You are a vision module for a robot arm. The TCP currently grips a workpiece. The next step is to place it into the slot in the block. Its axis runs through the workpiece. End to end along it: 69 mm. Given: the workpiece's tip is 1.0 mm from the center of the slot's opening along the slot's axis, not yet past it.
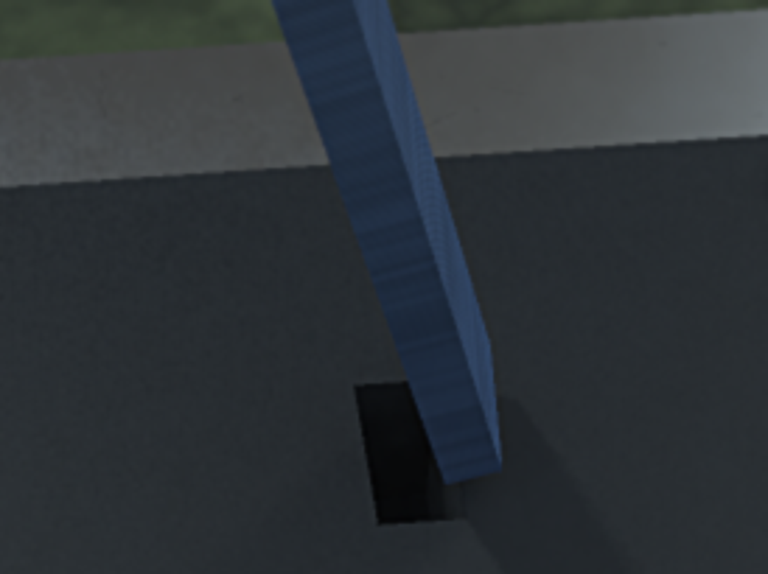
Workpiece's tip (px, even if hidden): (470, 422)
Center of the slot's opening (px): (409, 450)
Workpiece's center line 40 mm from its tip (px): (339, 23)
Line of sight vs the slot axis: 46°
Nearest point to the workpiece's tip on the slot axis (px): (409, 441)
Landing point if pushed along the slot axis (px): (469, 430)
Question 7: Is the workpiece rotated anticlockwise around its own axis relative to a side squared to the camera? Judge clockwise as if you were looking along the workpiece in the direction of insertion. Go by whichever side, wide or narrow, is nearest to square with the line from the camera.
No
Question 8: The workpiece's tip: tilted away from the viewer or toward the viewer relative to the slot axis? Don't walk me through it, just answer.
Away
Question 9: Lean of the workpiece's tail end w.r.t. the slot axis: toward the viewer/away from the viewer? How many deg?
Toward, 6°
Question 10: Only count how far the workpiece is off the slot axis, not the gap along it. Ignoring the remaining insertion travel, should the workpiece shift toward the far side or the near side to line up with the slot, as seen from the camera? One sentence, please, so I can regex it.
It should shift toward the near side.
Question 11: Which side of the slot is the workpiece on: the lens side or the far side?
the far side
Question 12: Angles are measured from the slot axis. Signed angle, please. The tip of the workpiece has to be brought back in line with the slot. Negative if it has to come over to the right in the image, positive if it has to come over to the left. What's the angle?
18°
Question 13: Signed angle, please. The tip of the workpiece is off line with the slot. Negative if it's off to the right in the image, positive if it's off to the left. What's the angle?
-18°
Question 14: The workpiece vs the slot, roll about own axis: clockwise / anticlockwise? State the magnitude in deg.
Clockwise, 5°
